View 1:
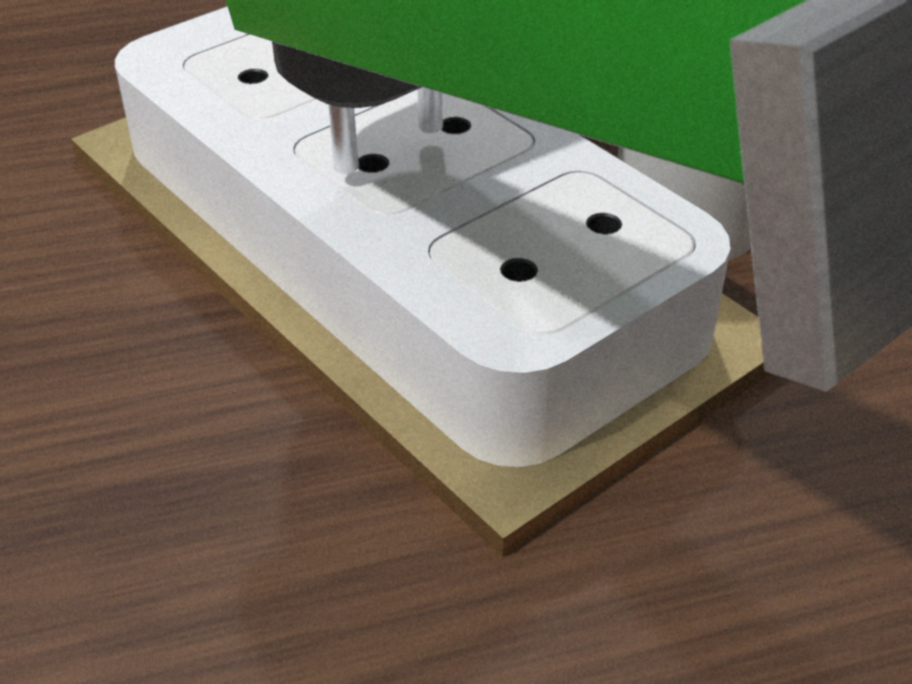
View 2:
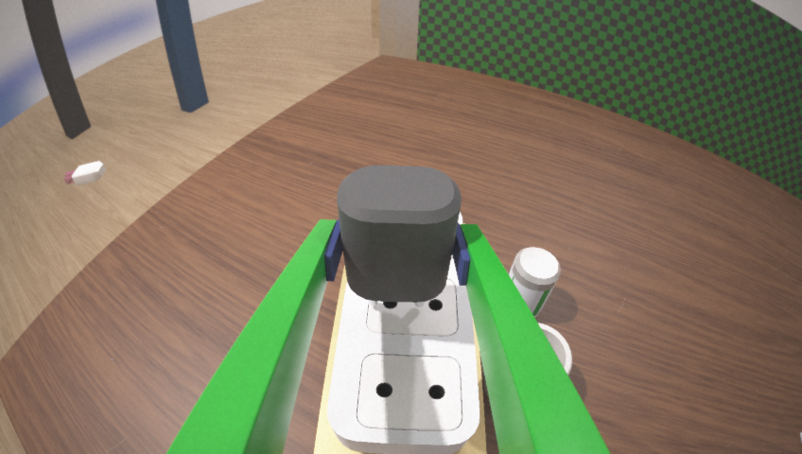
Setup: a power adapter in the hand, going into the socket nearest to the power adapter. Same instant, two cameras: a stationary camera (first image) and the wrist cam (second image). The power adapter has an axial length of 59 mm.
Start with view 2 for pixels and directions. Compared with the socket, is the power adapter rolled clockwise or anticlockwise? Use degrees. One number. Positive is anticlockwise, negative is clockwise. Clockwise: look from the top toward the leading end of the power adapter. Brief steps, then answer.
Across its leading end, its midline runs from (367, 301) to (424, 303)
Matched to the socket, that would run from (367, 301) to (424, 304)
So it's rolled about 1° anticlockwise
So: 1

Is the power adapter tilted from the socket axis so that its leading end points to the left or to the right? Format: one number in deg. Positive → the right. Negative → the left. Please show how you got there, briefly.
Leading end at (396, 302)
50 mm back along its center line: (398, 210)
If it were straight, that would be at (398, 210)
The difference has a component of 0.0 px to the left
At about 3.24 px/mm, that's 0.0 / 3.24 = 0.0 mm
Its top leans asin(0.0 / 50) = 0° that way
So: 0

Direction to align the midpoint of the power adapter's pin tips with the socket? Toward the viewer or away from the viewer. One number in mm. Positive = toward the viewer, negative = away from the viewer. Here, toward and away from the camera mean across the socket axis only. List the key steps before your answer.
View 2: leading end at (396, 302), socket at (413, 304)
View 1: leading end at (389, 148), socket at (414, 143)
Let g be the gap along the axis, d the offset away from view 2's camera, and s the offset to the right in view 2
s ≈ -7.0 mm
In view 2 it looks -0.2 mm out along the axis: 0.56 g + 0.83 d + 0.03 s = -0.2
In view 1 it looks -0.6 mm out along the axis: 0.83 g + 0.44 d + 0.33 s = -0.6
Solving: g = 3.2 mm, d = -2.1 mm
So: -2.1

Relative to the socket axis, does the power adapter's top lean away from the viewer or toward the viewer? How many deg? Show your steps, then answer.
Leading end at (396, 302)
50 mm back along its center line: (398, 210)
If it were straight, that would be at (398, 210)
The difference has a component of 0.0 px toward the viewer
At about 2.14 px/mm, that's 0.0 / 2.14 = 0.0 mm
Its top leans asin(0.0 / 50) = 0° that way
So: 0 deg
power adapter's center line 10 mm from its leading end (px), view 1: (386, 98)
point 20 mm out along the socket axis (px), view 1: (411, 44)
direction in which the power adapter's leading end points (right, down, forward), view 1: [0.00, 0.74, 0.68]
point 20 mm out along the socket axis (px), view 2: (415, 274)
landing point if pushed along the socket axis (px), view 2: (395, 307)
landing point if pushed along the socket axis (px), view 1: (390, 162)

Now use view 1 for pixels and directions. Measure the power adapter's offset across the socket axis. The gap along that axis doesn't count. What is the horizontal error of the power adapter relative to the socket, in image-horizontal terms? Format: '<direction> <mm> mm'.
left 4.5 mm

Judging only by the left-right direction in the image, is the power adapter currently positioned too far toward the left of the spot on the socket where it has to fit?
Yes
